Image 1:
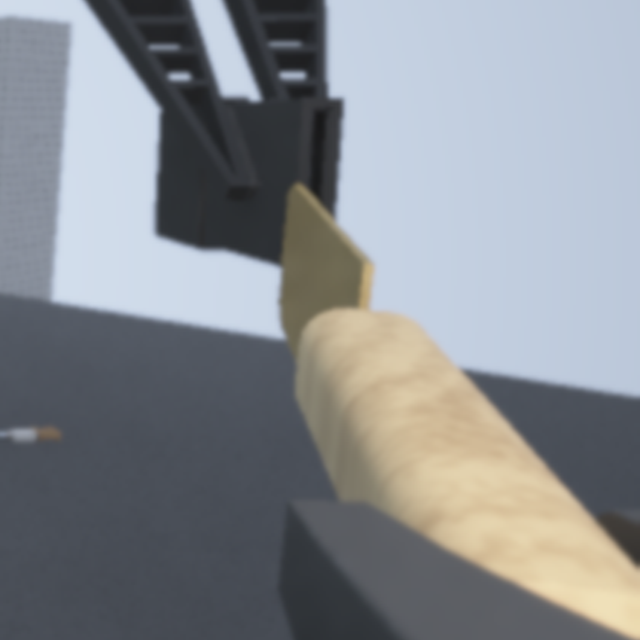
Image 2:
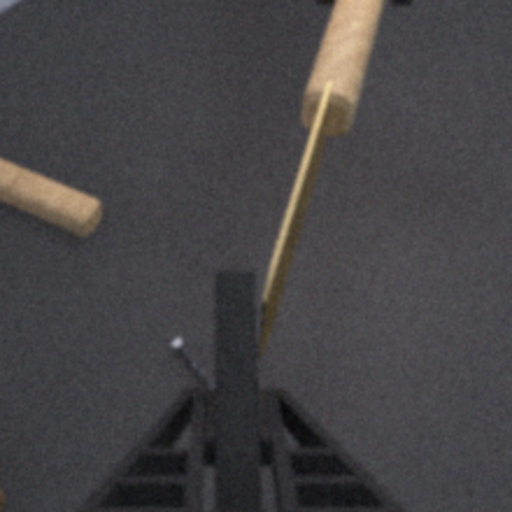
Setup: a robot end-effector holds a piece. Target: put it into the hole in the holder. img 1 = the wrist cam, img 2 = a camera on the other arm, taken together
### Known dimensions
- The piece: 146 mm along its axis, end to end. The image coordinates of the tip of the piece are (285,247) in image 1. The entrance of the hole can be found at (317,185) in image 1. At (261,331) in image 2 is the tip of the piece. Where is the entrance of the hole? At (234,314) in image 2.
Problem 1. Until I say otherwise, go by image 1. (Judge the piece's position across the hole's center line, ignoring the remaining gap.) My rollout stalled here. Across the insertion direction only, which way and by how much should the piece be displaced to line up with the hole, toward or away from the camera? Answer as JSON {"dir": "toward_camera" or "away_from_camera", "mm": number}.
{"dir": "away_from_camera", "mm": 3.9}

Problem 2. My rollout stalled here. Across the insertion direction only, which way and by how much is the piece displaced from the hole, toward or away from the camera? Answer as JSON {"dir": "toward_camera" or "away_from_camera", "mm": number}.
{"dir": "toward_camera", "mm": 3.9}

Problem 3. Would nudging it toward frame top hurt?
No

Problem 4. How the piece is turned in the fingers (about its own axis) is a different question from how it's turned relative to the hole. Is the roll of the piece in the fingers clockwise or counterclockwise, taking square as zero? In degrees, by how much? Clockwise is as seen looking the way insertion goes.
Counterclockwise, 0.9°

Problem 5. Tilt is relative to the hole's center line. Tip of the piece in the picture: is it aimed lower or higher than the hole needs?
higher

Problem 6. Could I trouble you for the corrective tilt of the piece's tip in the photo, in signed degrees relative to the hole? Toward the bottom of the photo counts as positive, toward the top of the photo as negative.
+9.0°

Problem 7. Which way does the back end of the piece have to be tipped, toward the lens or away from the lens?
Away from the lens

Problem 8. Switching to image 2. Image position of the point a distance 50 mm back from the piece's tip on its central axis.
(309,171)

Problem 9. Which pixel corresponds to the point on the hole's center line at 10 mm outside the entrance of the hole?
(233,271)

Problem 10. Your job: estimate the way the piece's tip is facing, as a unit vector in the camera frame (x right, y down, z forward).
[-0.28, 0.61, -0.74]

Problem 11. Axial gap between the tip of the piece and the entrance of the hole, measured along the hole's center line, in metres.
0.0024 m

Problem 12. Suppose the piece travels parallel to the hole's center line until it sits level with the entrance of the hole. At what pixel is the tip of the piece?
(262,341)

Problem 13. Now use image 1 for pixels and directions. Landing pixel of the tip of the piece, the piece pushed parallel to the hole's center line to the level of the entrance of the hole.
(279,246)
